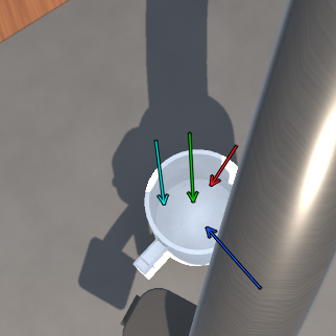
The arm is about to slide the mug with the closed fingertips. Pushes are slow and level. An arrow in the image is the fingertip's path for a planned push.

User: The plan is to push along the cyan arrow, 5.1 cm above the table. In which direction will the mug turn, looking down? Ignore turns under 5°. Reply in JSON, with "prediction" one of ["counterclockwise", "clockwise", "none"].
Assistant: {"prediction": "counterclockwise"}

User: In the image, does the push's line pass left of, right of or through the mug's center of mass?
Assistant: Left of it

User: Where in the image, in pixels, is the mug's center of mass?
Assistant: (193, 218)

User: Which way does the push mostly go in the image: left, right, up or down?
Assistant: down

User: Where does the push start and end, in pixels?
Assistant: From (156, 141) to (163, 203)
